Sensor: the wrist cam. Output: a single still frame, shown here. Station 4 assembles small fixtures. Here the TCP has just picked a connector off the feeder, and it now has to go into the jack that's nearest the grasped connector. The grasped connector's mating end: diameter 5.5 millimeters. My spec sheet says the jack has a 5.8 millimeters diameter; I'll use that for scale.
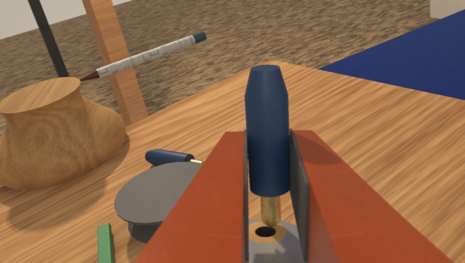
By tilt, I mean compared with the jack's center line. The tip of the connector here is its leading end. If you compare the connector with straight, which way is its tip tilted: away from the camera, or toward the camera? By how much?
Away from the camera, 2 degrees

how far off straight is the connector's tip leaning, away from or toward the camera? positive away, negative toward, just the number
+2°

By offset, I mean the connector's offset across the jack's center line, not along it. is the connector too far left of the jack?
no

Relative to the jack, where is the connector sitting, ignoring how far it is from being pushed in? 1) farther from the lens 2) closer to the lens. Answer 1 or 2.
1

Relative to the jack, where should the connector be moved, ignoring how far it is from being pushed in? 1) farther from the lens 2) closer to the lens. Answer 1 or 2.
2
